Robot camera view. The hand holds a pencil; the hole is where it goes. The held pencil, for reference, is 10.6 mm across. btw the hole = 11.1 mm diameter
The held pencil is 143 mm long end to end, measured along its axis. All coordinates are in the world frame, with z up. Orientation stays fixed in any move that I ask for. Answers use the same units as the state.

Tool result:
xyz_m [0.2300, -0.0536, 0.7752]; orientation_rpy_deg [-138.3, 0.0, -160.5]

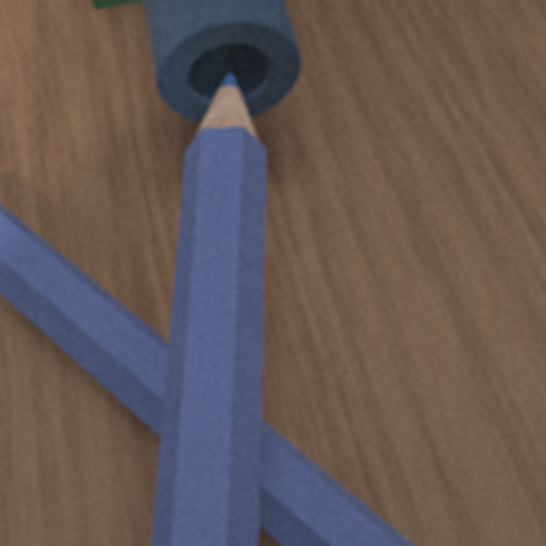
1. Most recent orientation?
[-138.3, 0.0, -160.5]

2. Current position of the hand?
[0.2300, -0.0536, 0.7752]
